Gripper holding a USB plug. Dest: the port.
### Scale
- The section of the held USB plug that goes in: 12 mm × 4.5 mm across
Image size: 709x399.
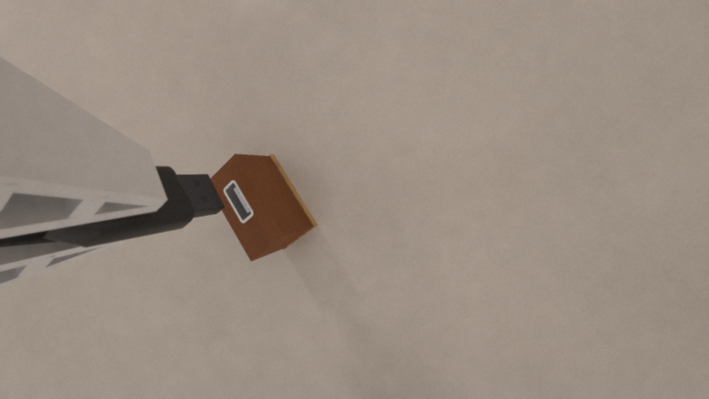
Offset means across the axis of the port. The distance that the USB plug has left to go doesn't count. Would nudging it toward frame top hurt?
Yes
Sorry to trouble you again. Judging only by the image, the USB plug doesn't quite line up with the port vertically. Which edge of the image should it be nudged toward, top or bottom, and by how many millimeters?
Bottom, 3 mm
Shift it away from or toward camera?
Toward
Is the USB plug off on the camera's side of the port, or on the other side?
the other side
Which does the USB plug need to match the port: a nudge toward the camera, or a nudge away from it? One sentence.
It needs a nudge toward the camera.
